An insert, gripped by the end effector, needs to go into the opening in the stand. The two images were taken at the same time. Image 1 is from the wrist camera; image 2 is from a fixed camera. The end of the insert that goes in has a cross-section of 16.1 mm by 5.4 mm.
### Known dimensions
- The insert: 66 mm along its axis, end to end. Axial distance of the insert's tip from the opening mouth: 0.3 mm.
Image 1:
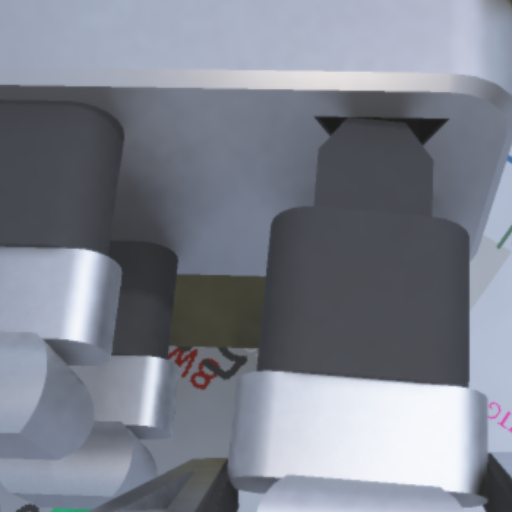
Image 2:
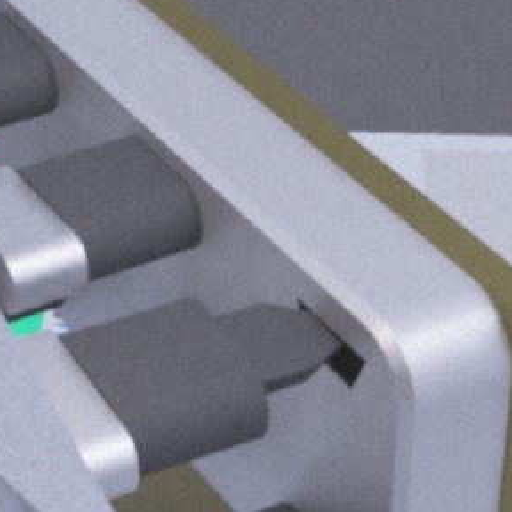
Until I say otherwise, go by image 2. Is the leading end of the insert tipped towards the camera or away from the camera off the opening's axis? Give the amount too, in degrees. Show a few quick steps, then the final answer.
If it were straight, the insert would be seen about 63° from end-on
It's seen about 63° from end-on
Its tail end leans 63 - 63 = 0°
Answer: 0°
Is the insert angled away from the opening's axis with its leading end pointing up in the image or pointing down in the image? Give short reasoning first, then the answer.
Leading end at (326,334)
30 mm back along its center line: (151,389)
If it were straight, that would be at (154,394)
The difference has a component of 5.7 px up in the image
At about 6.77 px/mm, that's 5.7 / 6.77 = 0.8 mm
Its tail end leans asin(0.8 / 30) = 2° that way, so its leading end points down in the image
Answer: Down
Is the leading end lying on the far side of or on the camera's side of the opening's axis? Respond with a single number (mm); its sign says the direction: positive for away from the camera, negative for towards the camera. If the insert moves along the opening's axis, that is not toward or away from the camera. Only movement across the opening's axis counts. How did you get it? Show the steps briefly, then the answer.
Image 2: leading end at (326,334), opening at (329,348)
Image 1: leading end at (375,125), opening at (380,132)
Let g be the gap along the axis, d the offset away from image 2's camera, and s the offset downward in image 2
s ≈ -2.1 mm
In image 2 it looks -0.1 mm out along the axis: 0.89 g + 0.46 d = -0.1
In image 1 it looks -0.7 mm across the axis (right is positive): -0.77 d + 0.64 s = -0.7
Solving: g = 0.3 mm, d = -0.8 mm
Answer: -0.8
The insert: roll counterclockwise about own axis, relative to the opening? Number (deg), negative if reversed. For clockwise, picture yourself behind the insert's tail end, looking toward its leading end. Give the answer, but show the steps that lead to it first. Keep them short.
Across its leading end, its midline runs from (312,319) to (340,351)
Matched to the opening, that would run from (312,321) to (340,349)
So it's rolled about 6° clockwise
Answer: -6
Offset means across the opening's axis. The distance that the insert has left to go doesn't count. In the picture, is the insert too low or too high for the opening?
It's too high in the picture.
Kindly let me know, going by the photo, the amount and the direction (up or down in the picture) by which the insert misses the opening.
Up, 2.1 mm
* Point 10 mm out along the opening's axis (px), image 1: (379,192)
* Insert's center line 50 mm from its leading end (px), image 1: (358,465)
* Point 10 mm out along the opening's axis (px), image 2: (273,367)
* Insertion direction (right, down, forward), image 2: [0.89, -0.29, 0.35]
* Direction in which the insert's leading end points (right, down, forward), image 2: [0.90, -0.27, 0.34]
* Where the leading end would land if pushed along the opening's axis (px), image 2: (327,334)
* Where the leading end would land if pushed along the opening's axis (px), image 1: (375,123)
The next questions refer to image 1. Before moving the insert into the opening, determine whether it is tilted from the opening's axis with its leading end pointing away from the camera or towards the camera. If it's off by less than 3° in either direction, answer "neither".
neither
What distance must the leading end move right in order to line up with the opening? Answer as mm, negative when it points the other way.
0.7
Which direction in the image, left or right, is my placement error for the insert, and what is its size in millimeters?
Left, 0.7 mm
